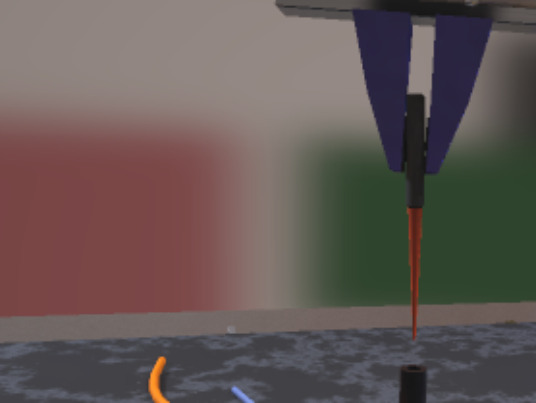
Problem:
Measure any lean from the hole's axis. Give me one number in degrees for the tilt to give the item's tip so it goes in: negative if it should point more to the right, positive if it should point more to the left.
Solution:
+2°

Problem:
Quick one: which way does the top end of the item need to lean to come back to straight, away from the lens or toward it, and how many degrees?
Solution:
Away from the lens, 5°

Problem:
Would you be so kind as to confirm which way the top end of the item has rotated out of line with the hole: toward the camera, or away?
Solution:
Toward

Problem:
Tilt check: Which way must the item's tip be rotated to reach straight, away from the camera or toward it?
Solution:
The tip must be rotated 5° toward the camera.
